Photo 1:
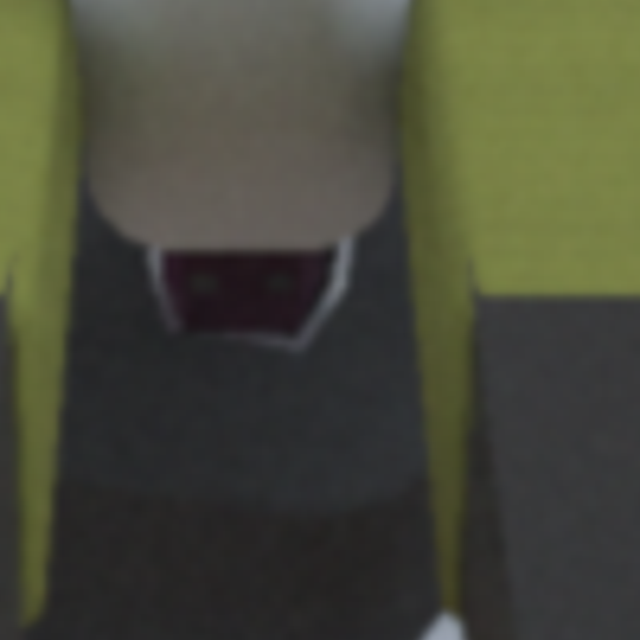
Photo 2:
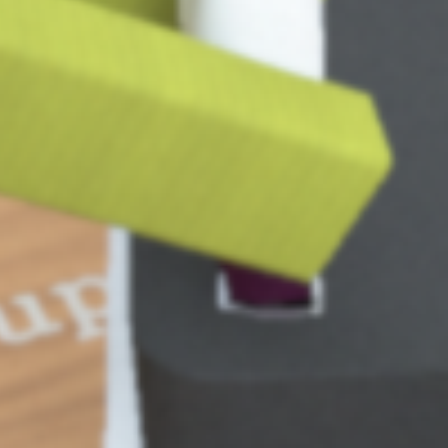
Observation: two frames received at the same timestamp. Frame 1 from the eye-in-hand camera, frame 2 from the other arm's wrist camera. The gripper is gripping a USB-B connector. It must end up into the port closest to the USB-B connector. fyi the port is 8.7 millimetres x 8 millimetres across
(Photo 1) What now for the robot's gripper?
Roll the USB-B connector 10° clockwise, as seen from its top. Move the USB-B connector 0.6 mm further from the camera. Then guide it straight in.
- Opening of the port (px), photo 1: (249, 257)
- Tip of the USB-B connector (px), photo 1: (240, 266)
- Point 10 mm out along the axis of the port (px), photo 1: (249, 162)
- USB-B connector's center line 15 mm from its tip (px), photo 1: (240, 119)
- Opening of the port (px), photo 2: (269, 279)
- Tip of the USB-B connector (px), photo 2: (262, 275)
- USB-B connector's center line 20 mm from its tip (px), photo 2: (253, 104)
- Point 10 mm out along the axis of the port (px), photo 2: (265, 196)
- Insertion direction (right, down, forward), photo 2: [-0.01, 0.69, 0.73]
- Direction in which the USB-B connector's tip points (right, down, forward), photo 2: [-0.01, 0.69, 0.73]
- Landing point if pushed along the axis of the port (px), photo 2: (262, 277)
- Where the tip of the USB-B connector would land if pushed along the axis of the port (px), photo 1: (240, 267)
